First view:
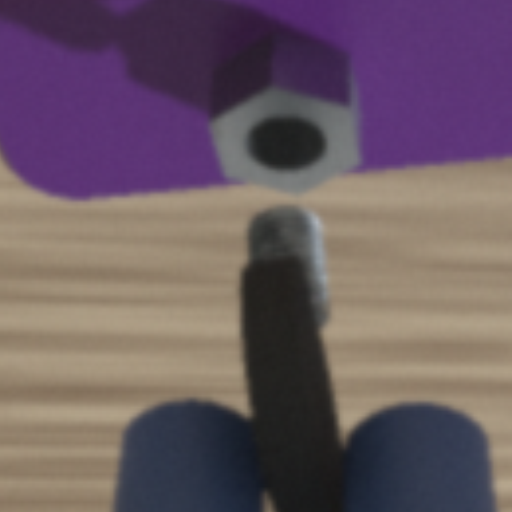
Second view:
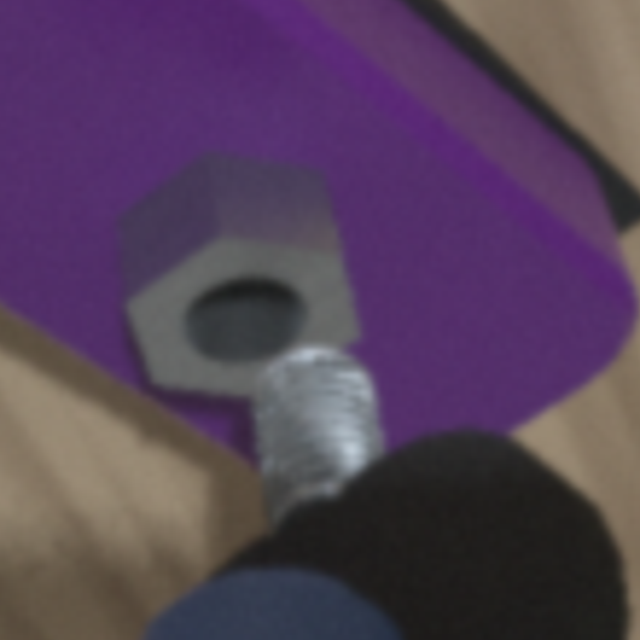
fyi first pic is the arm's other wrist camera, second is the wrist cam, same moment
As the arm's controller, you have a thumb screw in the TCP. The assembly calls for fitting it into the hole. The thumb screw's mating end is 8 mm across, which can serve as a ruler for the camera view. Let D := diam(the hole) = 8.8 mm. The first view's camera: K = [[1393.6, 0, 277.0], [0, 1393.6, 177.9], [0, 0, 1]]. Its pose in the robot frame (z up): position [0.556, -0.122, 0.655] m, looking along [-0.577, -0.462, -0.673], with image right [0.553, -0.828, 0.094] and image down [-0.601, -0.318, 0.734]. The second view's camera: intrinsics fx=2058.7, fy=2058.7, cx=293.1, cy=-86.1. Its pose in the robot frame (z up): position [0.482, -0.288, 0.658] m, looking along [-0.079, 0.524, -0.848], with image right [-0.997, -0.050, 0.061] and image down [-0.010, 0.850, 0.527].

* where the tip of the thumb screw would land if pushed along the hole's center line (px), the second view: (294, 296)
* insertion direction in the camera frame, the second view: [-0.14, -0.60, 0.79]
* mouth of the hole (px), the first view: (285, 144)
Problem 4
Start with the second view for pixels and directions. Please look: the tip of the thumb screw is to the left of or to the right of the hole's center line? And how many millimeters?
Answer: 3.6 mm right
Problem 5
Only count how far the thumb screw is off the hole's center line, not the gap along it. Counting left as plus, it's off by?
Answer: -3.6 mm
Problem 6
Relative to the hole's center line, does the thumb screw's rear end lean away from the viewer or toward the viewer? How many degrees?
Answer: 4° toward
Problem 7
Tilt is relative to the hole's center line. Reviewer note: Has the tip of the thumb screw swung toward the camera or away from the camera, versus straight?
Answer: The tip has swung 4° away from the camera.
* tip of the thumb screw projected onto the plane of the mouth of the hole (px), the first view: (284, 168)
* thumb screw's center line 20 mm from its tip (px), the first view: (297, 390)
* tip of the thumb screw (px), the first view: (283, 227)
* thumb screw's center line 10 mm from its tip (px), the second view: (329, 508)
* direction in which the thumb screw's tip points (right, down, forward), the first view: [-0.06, -0.75, 0.66]
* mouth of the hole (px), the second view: (245, 320)
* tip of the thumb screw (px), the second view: (312, 389)
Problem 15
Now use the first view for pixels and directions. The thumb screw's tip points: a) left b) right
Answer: a
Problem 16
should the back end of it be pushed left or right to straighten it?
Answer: left
